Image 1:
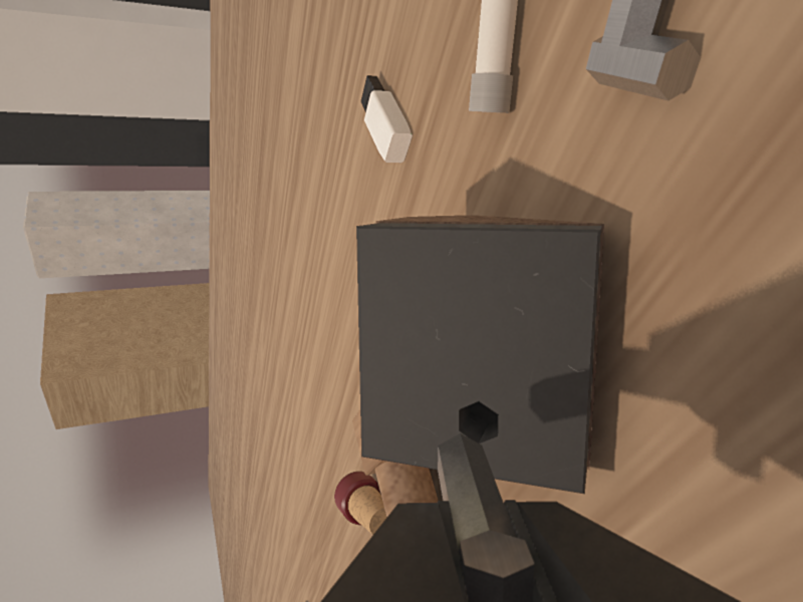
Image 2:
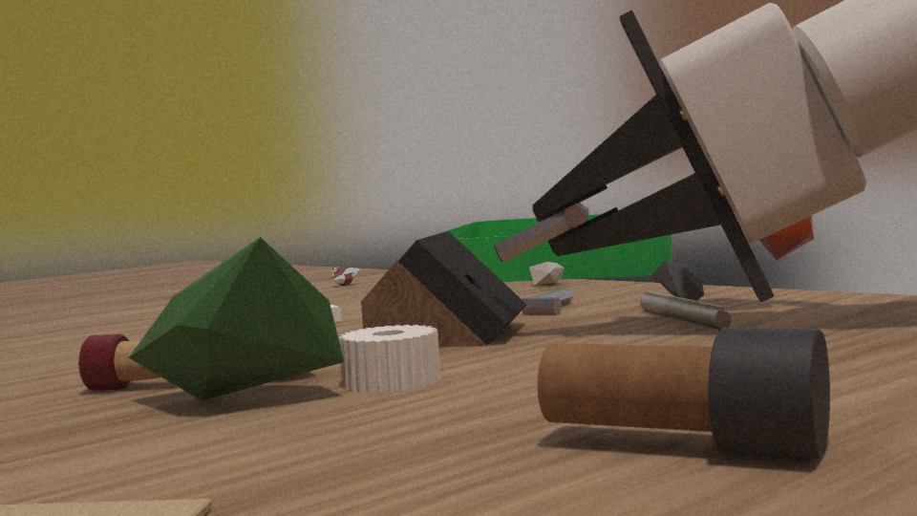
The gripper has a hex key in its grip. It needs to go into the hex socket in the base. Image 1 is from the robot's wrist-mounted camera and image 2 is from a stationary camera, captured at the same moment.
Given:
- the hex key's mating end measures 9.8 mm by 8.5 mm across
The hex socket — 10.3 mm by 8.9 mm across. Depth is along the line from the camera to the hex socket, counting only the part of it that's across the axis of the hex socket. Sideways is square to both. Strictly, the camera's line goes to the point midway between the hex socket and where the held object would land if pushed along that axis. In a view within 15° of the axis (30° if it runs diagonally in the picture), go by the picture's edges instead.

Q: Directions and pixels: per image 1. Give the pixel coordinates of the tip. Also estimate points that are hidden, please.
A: [459, 456]

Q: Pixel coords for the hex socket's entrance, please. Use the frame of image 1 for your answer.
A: [478, 422]

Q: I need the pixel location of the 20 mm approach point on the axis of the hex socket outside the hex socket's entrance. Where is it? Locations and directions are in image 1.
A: [455, 462]

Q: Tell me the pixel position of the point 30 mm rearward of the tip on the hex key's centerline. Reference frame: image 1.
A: [484, 548]

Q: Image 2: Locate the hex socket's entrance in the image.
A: [473, 281]

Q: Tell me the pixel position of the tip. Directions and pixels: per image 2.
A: [498, 253]

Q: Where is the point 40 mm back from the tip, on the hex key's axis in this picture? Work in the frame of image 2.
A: [581, 212]

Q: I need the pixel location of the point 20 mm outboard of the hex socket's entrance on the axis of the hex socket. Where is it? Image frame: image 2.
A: [503, 248]

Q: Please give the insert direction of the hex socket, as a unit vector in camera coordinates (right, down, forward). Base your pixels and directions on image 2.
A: [-0.65, 0.73, 0.22]

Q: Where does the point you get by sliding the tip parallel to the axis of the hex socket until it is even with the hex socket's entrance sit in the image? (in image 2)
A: [473, 281]

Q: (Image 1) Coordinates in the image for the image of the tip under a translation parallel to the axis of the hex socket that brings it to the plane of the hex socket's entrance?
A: [478, 422]

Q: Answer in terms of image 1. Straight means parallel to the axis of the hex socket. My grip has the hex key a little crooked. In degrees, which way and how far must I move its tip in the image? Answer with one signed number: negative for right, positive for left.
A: -18°

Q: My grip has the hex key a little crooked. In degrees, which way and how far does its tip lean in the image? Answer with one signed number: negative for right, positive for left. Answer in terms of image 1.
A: 18°

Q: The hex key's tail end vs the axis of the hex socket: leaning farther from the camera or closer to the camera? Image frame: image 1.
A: closer

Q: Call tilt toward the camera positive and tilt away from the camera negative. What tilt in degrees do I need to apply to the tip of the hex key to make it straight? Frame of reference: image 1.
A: +11°

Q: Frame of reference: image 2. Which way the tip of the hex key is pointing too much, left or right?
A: It points too much to the left.

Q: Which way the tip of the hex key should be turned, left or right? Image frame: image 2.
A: It should be turned to the right.

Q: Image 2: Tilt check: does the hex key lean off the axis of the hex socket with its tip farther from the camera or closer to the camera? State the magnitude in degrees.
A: 0 degrees

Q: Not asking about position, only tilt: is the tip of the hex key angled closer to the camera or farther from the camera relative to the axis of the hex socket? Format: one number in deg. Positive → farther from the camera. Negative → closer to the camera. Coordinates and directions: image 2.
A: 0
